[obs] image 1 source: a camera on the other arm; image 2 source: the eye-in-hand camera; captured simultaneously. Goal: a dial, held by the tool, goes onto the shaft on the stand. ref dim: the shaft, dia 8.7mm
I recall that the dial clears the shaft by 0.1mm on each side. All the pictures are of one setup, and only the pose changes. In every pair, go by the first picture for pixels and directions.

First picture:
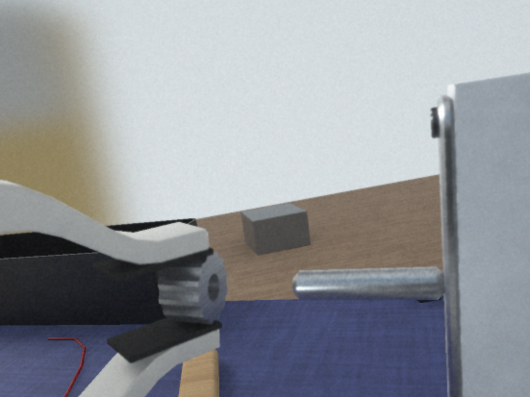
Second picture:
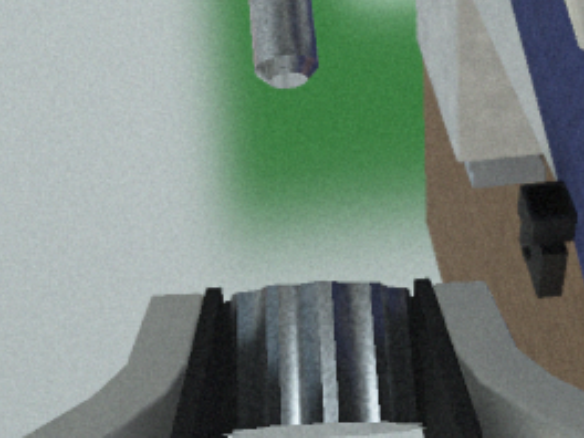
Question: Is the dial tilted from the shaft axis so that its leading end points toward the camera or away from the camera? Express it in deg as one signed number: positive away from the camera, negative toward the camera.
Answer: +1
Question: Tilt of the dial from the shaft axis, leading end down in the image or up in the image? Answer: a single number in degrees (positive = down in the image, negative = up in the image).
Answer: +3
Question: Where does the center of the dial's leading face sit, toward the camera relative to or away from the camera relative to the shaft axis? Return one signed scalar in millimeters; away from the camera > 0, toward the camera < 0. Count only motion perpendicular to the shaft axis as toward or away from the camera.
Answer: +3
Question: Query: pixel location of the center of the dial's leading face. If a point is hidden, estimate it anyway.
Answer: (213, 287)
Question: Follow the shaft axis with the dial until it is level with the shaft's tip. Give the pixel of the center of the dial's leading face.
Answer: (297, 286)
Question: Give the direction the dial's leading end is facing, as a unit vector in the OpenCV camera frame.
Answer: [0.93, 0.02, -0.36]

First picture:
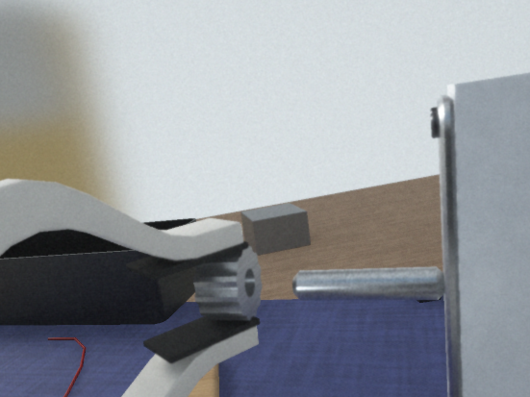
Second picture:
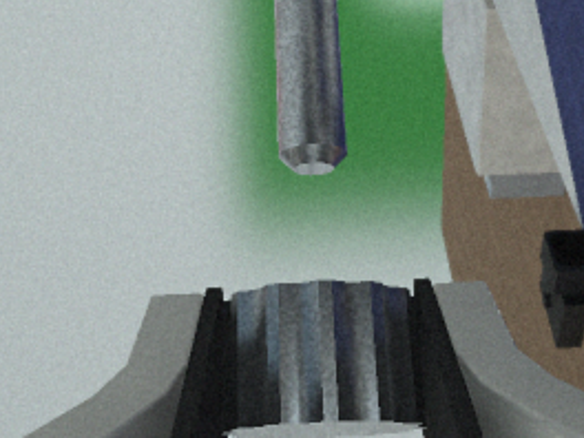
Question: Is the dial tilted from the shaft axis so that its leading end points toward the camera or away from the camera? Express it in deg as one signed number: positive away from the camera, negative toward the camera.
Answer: +1
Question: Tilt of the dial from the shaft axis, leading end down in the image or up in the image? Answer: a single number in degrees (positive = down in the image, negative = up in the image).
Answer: 0
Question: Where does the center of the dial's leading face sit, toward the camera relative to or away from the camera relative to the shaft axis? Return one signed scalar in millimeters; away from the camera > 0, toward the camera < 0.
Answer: +3
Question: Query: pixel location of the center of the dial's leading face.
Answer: (249, 282)
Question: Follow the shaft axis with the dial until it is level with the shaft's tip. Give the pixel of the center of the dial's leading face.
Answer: (297, 282)
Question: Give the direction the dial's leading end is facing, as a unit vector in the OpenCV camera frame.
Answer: [0.93, -0.03, -0.36]
